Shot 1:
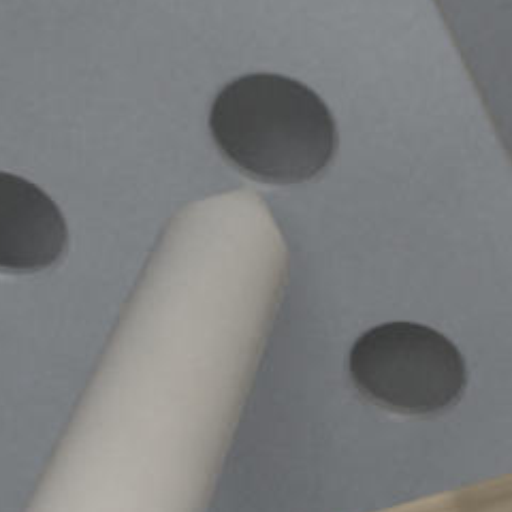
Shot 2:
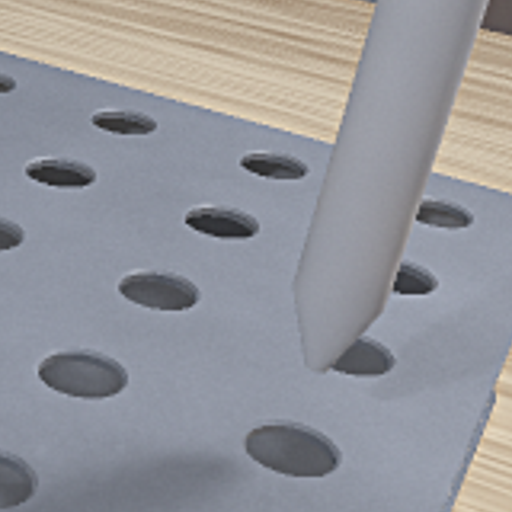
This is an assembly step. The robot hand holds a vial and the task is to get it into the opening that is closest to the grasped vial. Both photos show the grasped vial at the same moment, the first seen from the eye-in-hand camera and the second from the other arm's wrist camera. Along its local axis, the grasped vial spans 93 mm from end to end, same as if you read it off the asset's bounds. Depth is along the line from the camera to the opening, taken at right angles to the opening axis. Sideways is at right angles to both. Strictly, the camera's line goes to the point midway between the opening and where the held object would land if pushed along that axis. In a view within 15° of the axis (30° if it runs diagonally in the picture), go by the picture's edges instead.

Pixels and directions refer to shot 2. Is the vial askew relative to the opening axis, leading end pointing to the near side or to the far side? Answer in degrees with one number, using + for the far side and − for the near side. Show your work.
If it were straight, the vial would be seen about 61° from end-on
It's seen about 63° from end-on
Its rear end leans 63 - 61 = 2° to the far side, so its leading end points to the near side
Answer: -2

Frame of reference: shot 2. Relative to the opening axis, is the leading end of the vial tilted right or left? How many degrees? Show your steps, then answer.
Leading end at (316, 367)
50 mm back along its center line: (425, 21)
If it were straight, that would be at (415, 23)
The difference has a component of 9.2 px right
At about 8.42 px/mm, that's 9.2 / 8.42 = 1.1 mm
Its rear end leans asin(1.1 / 50) = 1° that way, so its leading end points left
Answer: left, 1°
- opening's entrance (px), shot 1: (270, 133)
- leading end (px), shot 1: (247, 201)
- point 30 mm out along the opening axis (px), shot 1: (211, 289)
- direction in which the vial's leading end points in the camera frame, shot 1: [0.03, -0.55, 0.84]
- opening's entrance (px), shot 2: (290, 447)
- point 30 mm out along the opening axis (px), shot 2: (342, 267)
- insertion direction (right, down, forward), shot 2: [-0.09, 0.84, 0.54]
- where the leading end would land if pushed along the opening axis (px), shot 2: (292, 448)
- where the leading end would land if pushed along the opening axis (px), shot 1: (273, 133)
